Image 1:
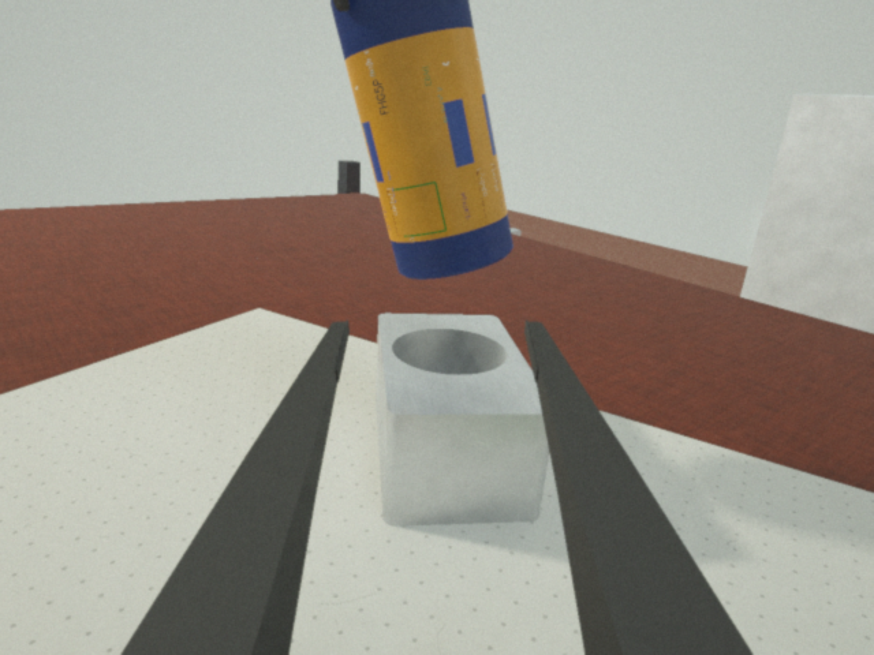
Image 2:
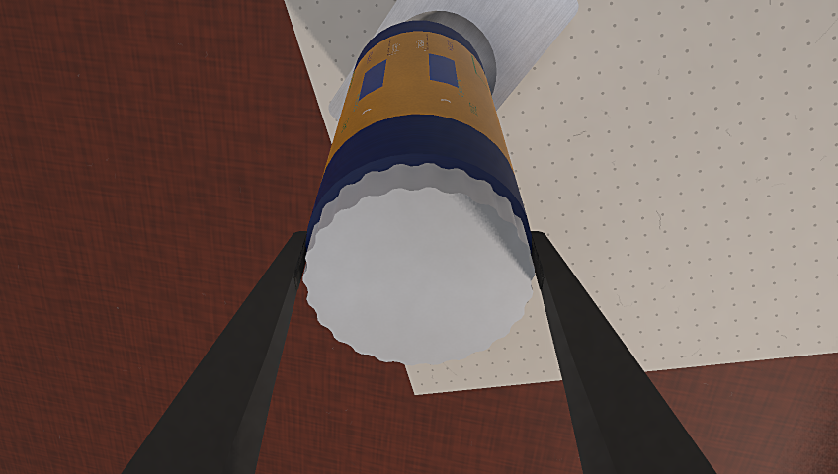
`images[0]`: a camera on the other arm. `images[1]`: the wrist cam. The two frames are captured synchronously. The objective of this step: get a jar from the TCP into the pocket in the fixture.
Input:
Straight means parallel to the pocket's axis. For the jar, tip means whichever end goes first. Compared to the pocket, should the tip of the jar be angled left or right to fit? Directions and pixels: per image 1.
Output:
Left.
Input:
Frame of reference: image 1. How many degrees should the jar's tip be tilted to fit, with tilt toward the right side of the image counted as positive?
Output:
-16°
